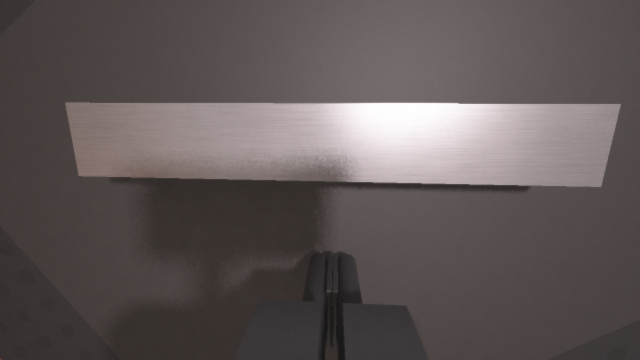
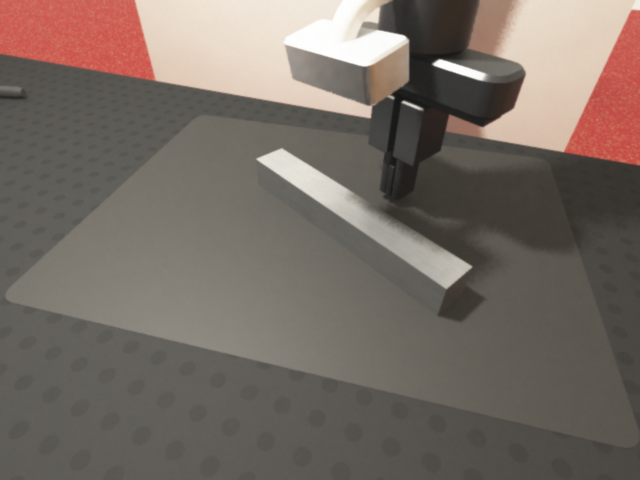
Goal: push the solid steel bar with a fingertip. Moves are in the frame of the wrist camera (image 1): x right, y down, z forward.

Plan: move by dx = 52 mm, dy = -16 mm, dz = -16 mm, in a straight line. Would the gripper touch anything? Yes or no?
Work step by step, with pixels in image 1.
Path of the gripper's tip: (332, 275) to (462, 250)
Height above the table: 6 mm to 16 mm
Nothing is in the way.
Answer: No
